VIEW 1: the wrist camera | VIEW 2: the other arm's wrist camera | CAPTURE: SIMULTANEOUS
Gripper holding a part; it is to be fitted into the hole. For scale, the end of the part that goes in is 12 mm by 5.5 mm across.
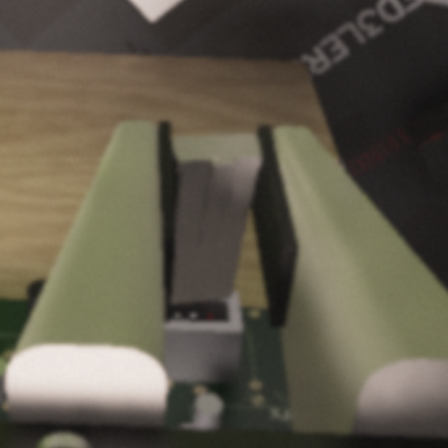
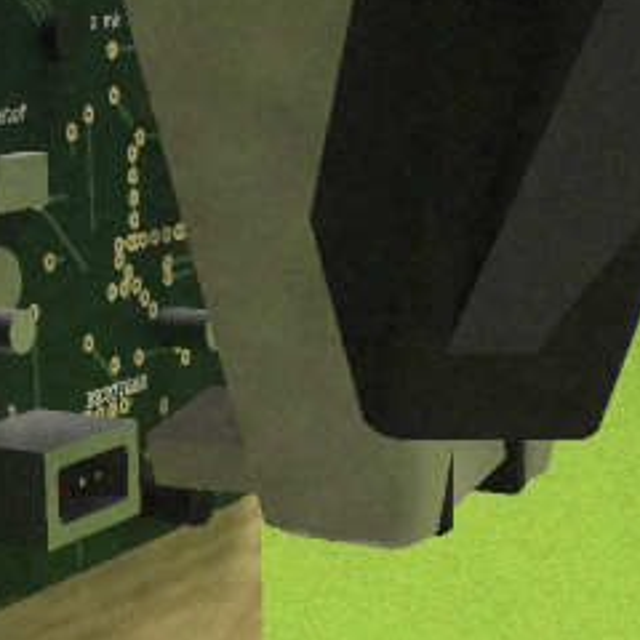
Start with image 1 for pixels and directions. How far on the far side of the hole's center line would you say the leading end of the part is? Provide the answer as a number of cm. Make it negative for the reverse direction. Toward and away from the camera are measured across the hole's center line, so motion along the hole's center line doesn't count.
-0.60
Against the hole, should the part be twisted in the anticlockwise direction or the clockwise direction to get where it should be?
clockwise
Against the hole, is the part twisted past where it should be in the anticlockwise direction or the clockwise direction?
anticlockwise
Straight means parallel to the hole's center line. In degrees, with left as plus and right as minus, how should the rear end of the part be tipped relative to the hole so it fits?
+3.1°
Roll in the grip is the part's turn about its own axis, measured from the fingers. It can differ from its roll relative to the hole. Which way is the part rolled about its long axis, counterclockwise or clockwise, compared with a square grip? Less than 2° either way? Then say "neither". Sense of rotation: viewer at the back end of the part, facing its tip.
counterclockwise
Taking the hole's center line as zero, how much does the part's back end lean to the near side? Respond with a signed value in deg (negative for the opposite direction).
2.0
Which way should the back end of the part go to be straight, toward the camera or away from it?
Away from the camera, by 2.0°.
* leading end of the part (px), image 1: x=193, y=290
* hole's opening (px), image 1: x=194, y=309
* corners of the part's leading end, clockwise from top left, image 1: x=154, y=282, x=222, y=276, x=232, y=299, x=162, y=306
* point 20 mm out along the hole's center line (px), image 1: x=202, y=220
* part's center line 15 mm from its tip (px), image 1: x=205, y=221
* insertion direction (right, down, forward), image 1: [-0.03, 0.85, 0.52]
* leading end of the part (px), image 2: x=182, y=434
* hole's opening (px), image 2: x=94, y=484
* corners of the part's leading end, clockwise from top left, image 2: x=142, y=434, x=210, y=383, x=220, y=434, x=154, y=486
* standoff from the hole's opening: 0.98 cm
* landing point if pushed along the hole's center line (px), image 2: x=97, y=424
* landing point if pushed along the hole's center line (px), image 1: x=189, y=333
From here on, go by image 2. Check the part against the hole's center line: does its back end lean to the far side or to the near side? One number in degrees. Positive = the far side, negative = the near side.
-3.4
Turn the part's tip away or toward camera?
toward
